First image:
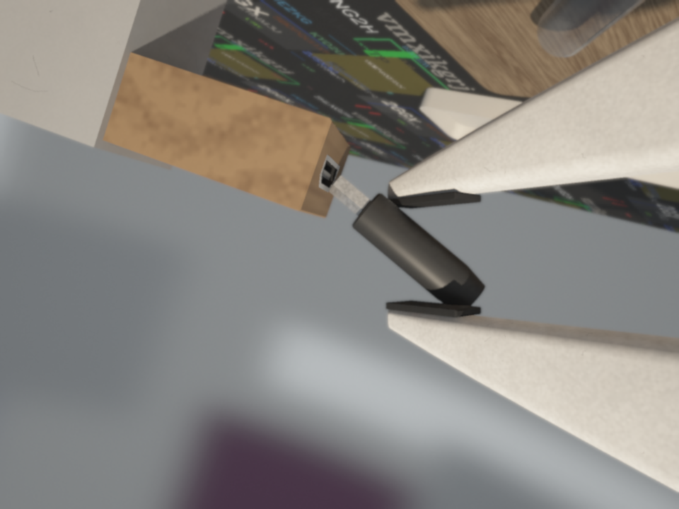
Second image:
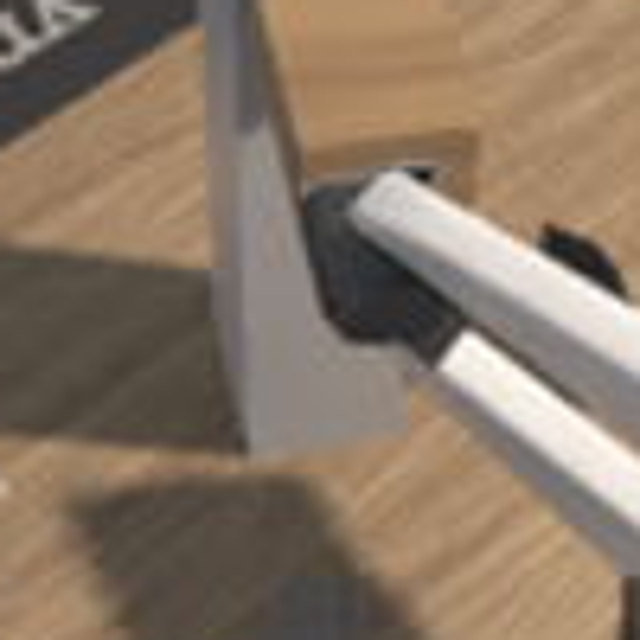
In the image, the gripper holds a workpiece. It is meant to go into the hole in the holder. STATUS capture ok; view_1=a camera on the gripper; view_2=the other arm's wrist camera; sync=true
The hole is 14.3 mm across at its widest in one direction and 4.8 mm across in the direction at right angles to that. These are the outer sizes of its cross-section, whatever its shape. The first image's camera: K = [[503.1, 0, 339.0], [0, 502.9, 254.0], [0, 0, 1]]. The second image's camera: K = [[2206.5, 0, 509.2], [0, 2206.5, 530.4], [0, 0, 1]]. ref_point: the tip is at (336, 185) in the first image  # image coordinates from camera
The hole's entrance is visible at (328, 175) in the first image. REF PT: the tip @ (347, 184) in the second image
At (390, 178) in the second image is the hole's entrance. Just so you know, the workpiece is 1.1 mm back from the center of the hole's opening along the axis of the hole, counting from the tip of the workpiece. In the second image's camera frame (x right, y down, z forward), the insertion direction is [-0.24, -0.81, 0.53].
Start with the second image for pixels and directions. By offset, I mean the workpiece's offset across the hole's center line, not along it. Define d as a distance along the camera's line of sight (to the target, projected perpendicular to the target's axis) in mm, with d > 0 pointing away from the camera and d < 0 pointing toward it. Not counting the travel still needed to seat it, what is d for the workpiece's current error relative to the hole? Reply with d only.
-2.6
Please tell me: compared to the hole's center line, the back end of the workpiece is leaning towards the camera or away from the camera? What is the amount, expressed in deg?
towards, 21 deg
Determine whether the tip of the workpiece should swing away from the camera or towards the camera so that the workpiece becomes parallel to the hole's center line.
towards
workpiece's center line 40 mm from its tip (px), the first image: (468, 296)
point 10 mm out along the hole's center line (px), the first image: (371, 190)
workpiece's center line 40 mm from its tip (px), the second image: (388, 316)
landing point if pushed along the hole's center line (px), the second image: (345, 179)
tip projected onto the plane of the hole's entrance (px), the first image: (332, 183)
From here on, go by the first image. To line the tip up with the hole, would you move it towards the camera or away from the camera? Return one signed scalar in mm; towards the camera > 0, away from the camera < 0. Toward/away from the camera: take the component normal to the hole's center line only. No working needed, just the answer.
6.9
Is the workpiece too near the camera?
No
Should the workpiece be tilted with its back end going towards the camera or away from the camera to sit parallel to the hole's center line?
towards
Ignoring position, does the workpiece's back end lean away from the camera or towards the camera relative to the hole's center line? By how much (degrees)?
away, 2 deg
